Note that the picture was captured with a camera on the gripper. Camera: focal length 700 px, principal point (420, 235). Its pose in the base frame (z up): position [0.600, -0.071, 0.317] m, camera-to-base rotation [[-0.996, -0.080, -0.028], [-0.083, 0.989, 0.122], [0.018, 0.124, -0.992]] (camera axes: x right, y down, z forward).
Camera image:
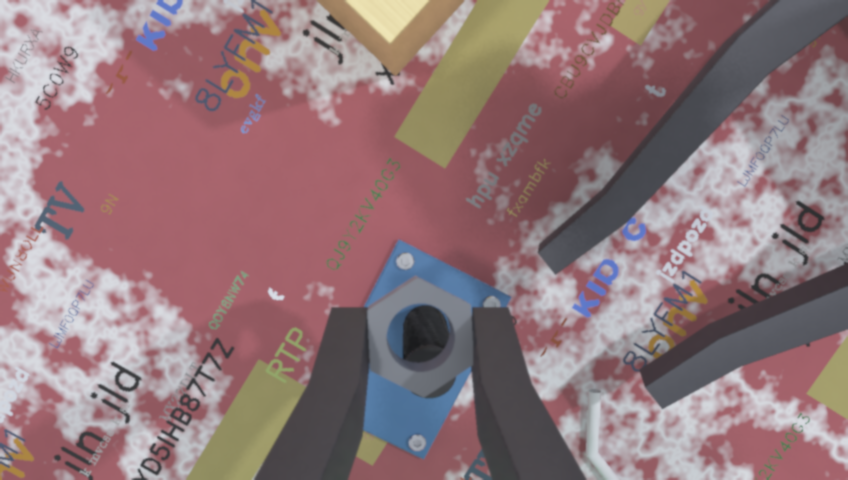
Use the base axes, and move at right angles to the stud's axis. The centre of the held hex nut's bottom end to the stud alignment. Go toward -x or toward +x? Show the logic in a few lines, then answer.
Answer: Move to the right ≈ 2.3 mm, along [-0.99, -0.16, 0.00]
Move away from the viewer ≈ 14.6 mm, along [-0.16, 0.99, 0.00]
x: 2.3 × -0.99 + 14.6 × -0.16 = -4.6 mm
=> -x
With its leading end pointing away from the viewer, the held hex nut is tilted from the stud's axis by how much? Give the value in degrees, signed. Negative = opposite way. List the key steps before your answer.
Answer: If it were straight, the held hex nut would be seen about 15° from end-on
It's seen about 8° from end-on
Its tail end leans 15 - 8 = 7° toward the viewer, so its leading end points away from the viewer
=> 7
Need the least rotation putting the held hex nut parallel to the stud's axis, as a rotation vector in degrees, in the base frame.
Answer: [-8, 1, 0]
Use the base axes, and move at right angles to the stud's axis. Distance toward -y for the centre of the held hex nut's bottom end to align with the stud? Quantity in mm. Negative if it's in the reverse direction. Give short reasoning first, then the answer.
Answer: Move to the right ≈ 2.3 mm, along [-0.99, -0.16, 0.00]
Move away from the viewer ≈ 14.6 mm, along [-0.16, 0.99, 0.00]
y: 2.3 × -0.16 + 14.6 × 0.99 = 14.1 mm
=> -14.1
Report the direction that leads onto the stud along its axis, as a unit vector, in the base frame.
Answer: [0.00, 0.00, -1.00]
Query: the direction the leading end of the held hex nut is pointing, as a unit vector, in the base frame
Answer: [0.02, 0.14, -0.99]
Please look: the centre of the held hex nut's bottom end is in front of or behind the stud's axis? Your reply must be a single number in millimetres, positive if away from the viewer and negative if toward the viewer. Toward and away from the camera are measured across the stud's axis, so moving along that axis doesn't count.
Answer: -14.6
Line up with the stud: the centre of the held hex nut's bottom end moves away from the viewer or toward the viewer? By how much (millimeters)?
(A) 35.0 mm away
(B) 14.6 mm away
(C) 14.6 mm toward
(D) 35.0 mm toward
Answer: B
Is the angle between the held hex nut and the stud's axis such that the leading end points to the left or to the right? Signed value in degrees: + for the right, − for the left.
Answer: -3
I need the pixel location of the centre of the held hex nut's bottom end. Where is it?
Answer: (418, 331)
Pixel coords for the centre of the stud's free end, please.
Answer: (429, 372)
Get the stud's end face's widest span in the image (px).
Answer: 51 px
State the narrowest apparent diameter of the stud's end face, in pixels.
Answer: 49 px
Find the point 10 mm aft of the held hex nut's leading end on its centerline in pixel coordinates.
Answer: (420, 335)
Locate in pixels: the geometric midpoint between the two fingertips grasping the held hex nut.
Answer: (420, 333)
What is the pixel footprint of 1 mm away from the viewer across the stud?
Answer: 3.4
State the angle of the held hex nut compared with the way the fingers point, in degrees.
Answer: 31°
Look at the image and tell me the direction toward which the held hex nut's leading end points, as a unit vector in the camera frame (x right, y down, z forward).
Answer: [-0.05, 0.01, 1.00]
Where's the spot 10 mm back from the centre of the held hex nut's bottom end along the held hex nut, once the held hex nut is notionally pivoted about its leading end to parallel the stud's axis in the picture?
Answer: (418, 341)
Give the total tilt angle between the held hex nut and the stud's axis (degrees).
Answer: 8°
